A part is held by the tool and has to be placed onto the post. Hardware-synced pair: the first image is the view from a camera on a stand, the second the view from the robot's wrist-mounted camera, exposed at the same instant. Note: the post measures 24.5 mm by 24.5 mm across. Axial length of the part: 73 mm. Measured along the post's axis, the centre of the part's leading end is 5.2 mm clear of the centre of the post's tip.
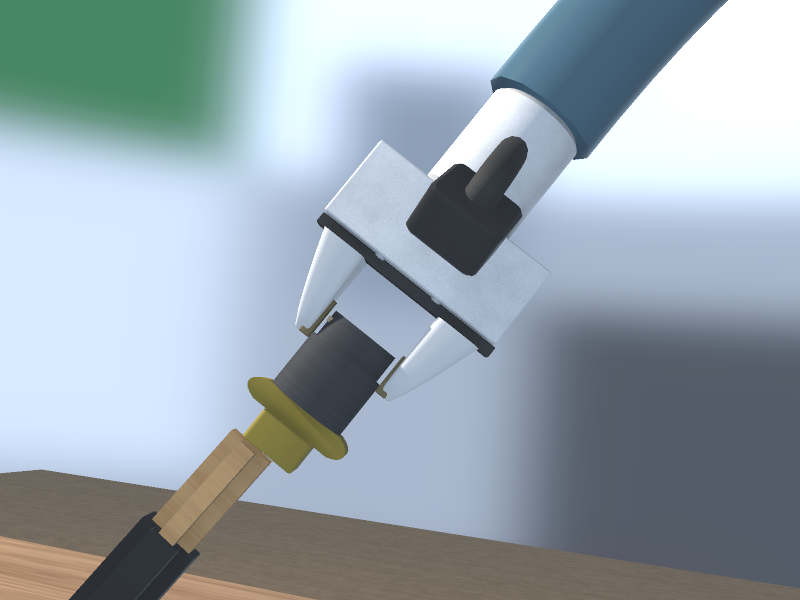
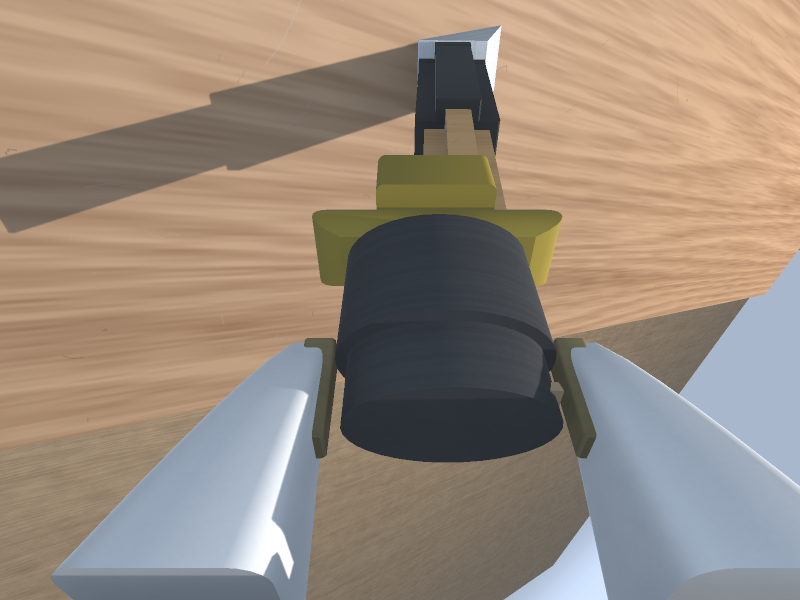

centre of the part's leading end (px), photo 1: (270,452)
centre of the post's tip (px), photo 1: (252,445)
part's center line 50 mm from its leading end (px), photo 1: (335,371)
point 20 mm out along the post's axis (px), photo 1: (279,415)
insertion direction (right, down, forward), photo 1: [-0.66, 0.75, -0.05]
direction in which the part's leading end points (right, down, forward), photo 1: [-0.63, 0.78, -0.06]
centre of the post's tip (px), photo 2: (462,221)
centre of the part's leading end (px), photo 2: (431,203)
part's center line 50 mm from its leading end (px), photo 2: (442,331)
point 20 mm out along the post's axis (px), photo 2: (465,262)
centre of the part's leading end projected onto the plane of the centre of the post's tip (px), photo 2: (431,193)
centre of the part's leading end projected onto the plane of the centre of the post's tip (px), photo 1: (263,460)
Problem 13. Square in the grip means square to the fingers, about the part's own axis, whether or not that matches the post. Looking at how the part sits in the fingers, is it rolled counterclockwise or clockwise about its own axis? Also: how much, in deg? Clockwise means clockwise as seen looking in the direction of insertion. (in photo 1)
0°
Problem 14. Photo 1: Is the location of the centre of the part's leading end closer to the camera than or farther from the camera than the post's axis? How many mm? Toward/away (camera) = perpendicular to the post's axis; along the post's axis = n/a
closer, 9.7 mm
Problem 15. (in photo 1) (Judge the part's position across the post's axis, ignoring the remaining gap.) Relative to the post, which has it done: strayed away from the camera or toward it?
toward
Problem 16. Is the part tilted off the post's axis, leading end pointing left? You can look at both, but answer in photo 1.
no
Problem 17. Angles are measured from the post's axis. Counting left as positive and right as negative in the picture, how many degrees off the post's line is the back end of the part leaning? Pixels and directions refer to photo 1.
3°
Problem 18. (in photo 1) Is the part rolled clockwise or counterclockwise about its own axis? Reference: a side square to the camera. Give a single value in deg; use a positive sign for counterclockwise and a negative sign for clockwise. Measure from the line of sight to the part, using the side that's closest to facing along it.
-5
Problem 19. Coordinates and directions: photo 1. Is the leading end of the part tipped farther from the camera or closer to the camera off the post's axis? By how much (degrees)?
closer, 1°
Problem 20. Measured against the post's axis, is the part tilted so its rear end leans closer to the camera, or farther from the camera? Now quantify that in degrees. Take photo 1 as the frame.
farther, 1°
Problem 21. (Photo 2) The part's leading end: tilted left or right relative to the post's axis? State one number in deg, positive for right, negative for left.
-3
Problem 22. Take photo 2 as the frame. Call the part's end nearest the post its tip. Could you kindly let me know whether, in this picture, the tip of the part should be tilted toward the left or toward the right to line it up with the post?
The tip should be tilted toward the right.
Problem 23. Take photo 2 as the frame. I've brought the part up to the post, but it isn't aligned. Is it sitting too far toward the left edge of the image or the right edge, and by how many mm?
The left edge, 8.7 mm
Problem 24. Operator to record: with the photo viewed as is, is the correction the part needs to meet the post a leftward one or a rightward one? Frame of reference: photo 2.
Rightward
